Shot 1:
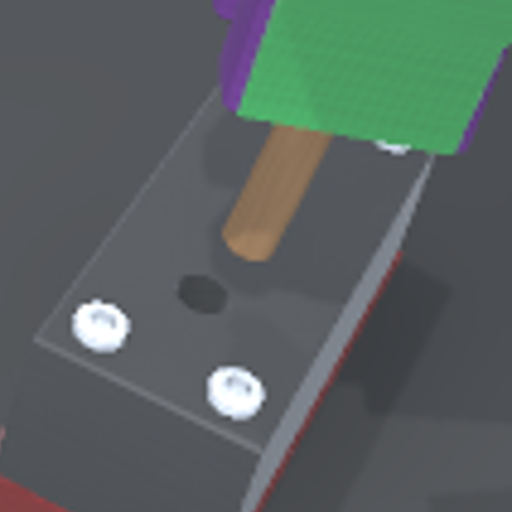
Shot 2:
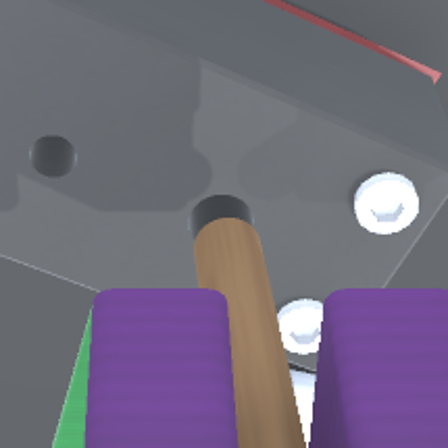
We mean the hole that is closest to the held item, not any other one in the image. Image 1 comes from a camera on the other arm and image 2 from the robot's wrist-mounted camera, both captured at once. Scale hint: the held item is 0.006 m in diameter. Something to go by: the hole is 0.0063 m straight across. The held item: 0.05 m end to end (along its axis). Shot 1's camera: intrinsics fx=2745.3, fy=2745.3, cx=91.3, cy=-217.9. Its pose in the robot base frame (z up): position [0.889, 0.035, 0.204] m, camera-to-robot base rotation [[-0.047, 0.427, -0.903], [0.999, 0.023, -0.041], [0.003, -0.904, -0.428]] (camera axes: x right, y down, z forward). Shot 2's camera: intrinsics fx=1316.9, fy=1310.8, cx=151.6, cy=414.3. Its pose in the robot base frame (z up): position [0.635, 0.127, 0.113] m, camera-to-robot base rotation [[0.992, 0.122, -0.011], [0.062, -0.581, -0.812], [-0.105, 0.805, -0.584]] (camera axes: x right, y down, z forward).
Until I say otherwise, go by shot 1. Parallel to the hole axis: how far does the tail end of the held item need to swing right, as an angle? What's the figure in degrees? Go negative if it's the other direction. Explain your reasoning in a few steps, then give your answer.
Tip at [247, 242]
10 mm back along its center line: [280, 177]
If it were straight, that would be at [272, 173]
The difference has a component of 8.6 px right
At about 9.37 px/mm, that's 8.6 / 9.37 = 0.9 mm
Its tail end leans asin(0.9 / 10) = 5° that way, so its tip points left
Final answer: -5
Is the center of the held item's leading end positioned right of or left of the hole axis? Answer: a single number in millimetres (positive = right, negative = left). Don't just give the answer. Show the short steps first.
Tip at [247, 242], hole at [202, 294]
Gap along the axis ≈ 8.4 mm
Pushed straight in, it lands at [227, 299]
Its miss has a component of 25.3 px right
Scale that way ≈ 9.08 px/mm
Offset = 25.3 / 9.08 = 2.8 mm
Final answer: 2.8
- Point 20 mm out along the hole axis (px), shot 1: [250, 156]
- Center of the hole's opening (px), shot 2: [221, 222]
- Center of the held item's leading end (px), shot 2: [226, 245]
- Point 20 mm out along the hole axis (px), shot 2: [230, 350]
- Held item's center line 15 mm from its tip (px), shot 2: [243, 335]
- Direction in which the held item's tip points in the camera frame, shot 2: [-0.04, -0.59, 0.81]
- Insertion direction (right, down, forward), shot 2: [0.00, -0.65, 0.76]
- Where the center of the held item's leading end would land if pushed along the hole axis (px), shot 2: [222, 197]
